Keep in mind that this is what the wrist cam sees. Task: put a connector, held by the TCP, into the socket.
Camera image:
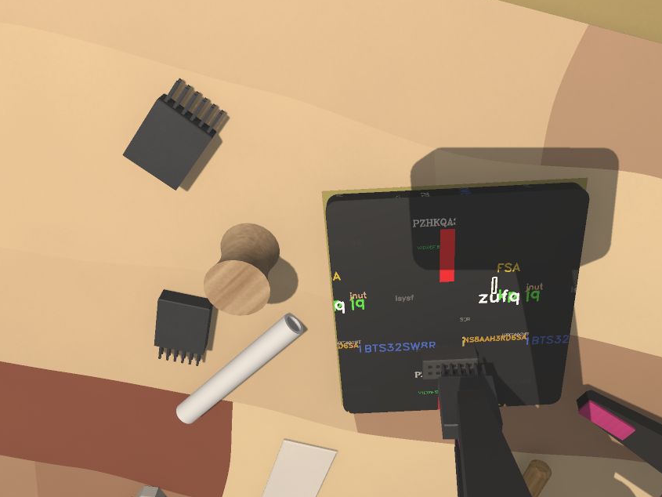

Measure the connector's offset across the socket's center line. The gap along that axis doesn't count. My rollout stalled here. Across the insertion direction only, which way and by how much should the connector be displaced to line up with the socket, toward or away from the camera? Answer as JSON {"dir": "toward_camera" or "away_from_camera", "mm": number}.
{"dir": "away_from_camera", "mm": 0.9}

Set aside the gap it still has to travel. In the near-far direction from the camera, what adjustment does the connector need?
Move it farther from the camera.

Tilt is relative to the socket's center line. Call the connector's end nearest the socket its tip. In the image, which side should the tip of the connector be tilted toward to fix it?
Left

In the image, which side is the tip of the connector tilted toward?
Right

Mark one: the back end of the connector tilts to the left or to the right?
left

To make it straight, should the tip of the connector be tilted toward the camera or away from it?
The tip should be tilted 5° away from the camera.

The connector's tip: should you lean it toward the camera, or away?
away

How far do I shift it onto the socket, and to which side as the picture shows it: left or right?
3.8 mm to the left
